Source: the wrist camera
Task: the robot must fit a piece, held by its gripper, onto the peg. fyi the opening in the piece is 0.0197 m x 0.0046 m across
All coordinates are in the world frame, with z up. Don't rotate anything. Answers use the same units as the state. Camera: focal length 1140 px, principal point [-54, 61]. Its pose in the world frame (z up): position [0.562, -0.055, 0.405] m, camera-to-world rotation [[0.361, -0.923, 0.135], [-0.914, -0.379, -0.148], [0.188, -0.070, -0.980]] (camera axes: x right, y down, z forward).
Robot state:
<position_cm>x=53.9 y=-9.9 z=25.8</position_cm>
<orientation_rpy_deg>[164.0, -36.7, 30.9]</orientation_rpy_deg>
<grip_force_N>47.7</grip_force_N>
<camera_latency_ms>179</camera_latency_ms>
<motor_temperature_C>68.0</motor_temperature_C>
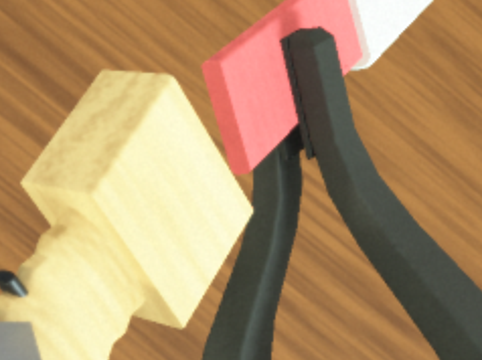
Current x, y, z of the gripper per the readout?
x=53.9 y=-9.9 z=25.8
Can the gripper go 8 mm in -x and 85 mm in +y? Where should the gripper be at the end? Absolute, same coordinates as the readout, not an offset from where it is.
x=53.1 y=-1.4 z=25.8
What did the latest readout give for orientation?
[164.0, -36.7, 30.9]
